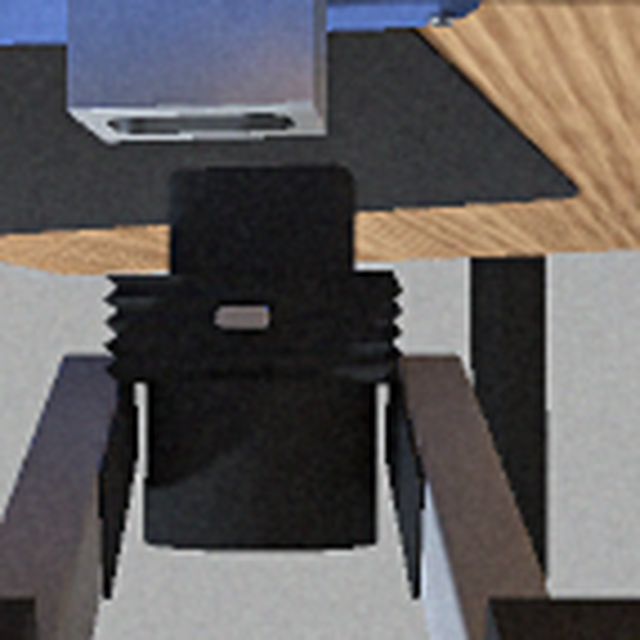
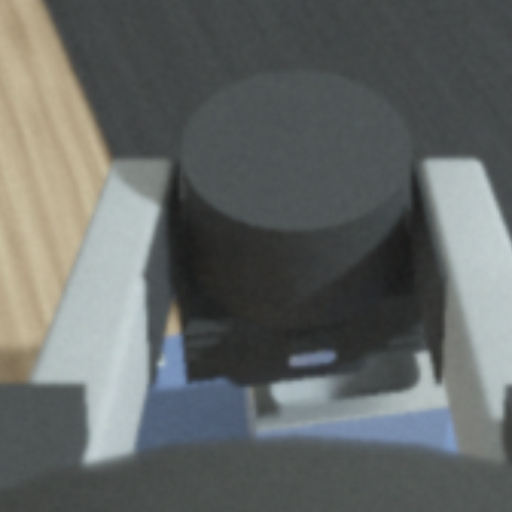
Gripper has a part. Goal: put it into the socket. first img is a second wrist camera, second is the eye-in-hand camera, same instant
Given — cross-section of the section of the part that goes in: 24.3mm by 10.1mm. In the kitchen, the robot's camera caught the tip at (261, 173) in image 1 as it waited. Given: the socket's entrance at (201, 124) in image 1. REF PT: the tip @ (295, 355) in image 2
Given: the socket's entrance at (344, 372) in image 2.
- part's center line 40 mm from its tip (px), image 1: (261, 483)
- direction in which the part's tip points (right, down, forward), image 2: [0.00, 0.70, 0.72]
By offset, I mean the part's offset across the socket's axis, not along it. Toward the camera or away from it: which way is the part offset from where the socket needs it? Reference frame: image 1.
Toward
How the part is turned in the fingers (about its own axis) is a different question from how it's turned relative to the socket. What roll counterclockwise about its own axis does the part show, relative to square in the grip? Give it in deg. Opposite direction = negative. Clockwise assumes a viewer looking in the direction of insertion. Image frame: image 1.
9
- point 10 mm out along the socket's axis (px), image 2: (346, 335)
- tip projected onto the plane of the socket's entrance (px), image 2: (295, 379)
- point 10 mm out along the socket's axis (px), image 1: (201, 200)
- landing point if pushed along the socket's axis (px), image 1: (261, 122)
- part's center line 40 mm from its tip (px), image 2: (296, 183)
